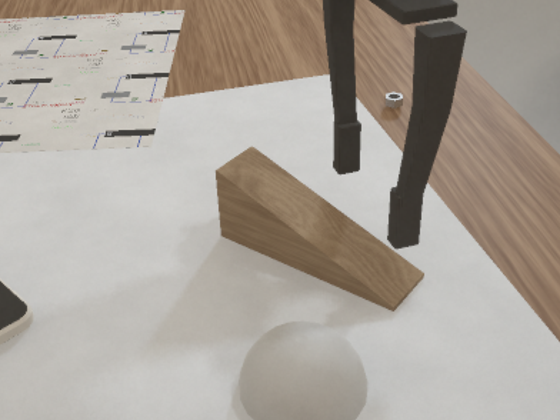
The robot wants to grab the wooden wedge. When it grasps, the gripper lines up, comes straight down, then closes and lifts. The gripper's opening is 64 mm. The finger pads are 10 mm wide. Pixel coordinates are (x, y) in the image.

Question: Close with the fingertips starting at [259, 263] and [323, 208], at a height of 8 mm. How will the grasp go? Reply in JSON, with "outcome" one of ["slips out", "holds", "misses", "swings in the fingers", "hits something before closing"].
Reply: {"outcome": "holds"}
